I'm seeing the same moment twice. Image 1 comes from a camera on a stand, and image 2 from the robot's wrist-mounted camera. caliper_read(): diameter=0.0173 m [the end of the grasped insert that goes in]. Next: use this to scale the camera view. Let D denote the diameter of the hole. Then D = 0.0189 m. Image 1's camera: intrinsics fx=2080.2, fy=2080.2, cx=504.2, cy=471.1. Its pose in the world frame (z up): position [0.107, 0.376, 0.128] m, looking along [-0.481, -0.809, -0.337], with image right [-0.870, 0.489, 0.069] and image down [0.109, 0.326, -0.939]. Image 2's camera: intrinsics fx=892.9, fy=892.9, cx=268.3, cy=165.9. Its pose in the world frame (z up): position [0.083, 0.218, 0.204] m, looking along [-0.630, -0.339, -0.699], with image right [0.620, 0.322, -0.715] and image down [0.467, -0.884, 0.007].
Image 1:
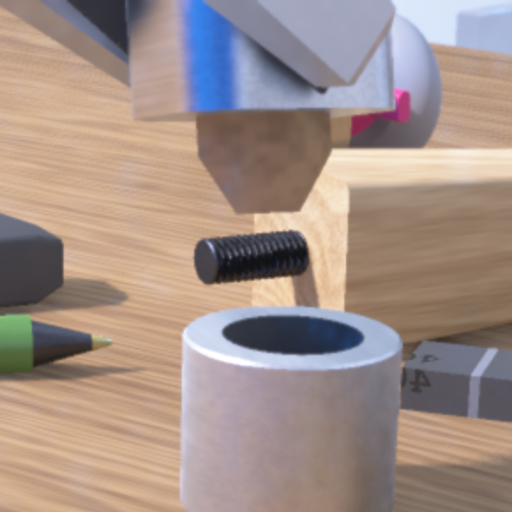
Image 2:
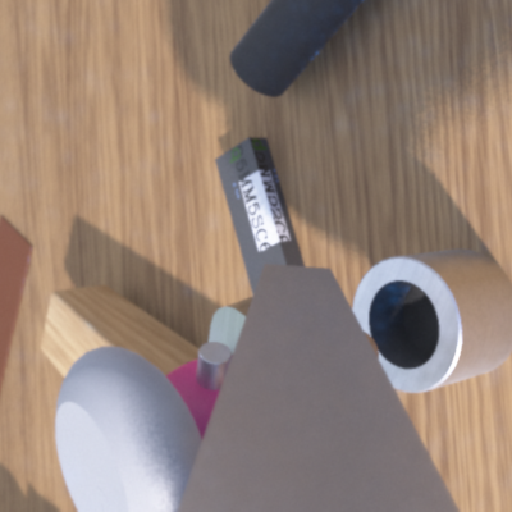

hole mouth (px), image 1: (293, 334)
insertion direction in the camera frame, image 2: [0.72, -0.01, 0.70]
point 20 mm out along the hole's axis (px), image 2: (341, 337)
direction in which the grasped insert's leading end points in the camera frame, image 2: [0.78, -0.21, 0.59]
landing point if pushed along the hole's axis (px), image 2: (414, 338)
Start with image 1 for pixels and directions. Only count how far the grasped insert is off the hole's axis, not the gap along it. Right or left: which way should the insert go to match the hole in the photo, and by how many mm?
Right, 3.8 mm
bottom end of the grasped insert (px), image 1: (268, 213)
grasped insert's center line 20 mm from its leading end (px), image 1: (260, 56)
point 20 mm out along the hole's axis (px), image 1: (298, 186)
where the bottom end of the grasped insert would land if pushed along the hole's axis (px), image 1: (264, 335)
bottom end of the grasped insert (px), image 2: (364, 350)
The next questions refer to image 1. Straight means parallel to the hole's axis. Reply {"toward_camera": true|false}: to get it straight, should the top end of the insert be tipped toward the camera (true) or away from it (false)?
{"toward_camera": true}
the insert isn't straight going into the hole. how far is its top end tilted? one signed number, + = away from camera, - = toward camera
+13°
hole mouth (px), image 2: (402, 324)
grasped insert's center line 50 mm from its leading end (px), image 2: (147, 449)
